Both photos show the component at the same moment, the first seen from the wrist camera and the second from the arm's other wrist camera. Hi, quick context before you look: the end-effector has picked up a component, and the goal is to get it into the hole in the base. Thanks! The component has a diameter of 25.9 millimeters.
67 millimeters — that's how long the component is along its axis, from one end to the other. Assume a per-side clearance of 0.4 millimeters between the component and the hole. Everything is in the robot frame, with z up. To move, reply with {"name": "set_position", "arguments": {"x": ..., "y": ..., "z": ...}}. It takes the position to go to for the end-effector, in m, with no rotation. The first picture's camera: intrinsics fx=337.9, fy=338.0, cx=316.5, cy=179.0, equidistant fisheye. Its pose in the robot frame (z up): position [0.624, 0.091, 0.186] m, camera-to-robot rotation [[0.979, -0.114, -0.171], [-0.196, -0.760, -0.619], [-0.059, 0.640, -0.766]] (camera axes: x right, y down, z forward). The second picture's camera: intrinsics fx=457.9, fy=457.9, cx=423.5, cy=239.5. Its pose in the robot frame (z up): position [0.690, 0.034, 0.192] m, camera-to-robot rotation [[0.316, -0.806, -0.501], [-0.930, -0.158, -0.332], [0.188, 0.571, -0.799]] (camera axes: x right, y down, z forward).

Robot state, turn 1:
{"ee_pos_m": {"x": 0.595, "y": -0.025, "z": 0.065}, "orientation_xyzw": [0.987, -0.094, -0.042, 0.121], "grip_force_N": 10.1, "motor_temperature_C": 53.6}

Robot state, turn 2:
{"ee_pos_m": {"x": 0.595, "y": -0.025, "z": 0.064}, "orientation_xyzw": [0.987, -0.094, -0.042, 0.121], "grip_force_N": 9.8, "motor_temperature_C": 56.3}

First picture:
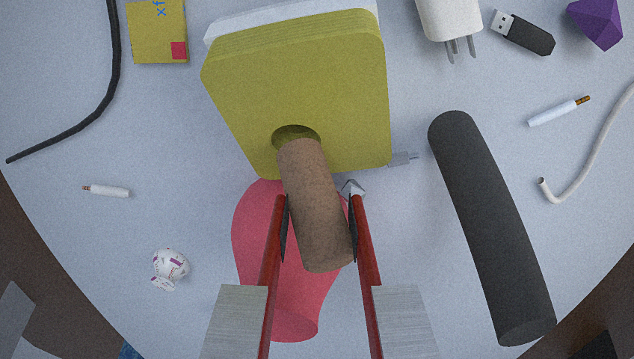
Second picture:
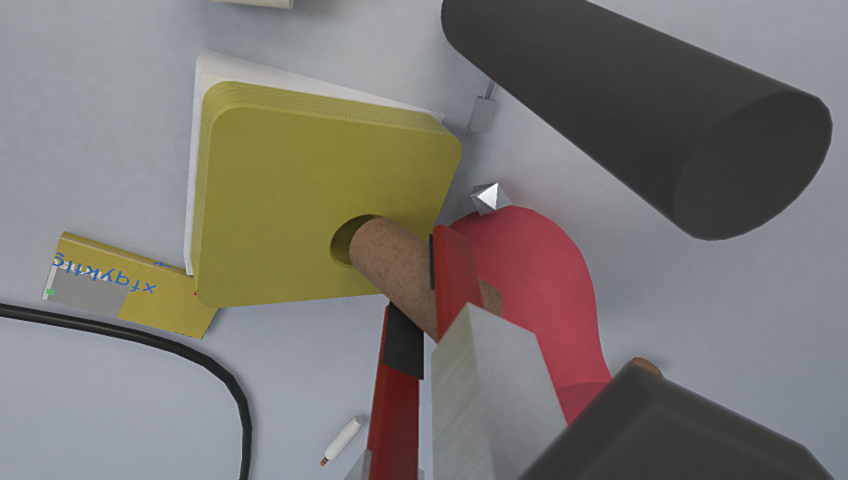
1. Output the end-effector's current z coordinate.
0.064 m
